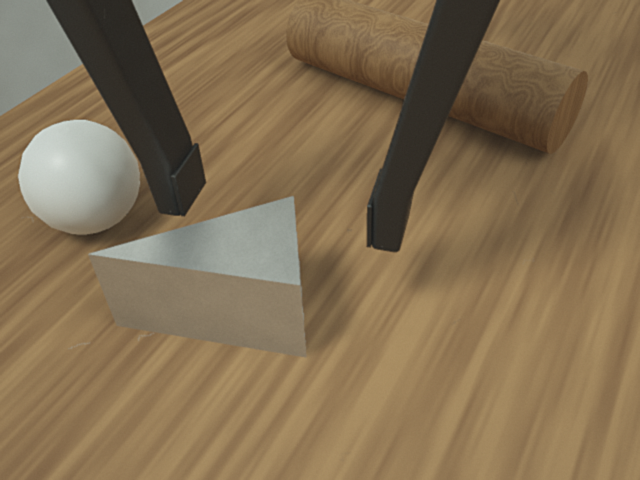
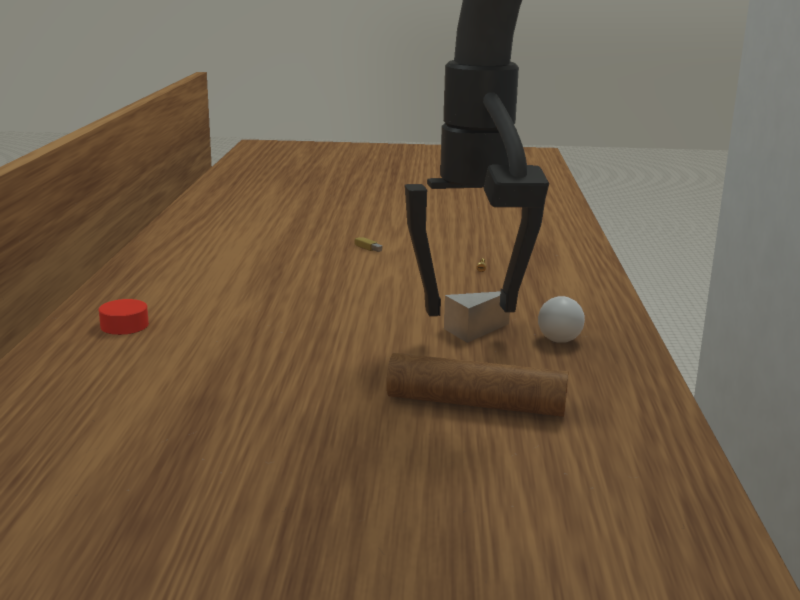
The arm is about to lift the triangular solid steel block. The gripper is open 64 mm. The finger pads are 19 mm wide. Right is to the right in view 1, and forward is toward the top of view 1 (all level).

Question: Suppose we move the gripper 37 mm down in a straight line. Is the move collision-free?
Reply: No.
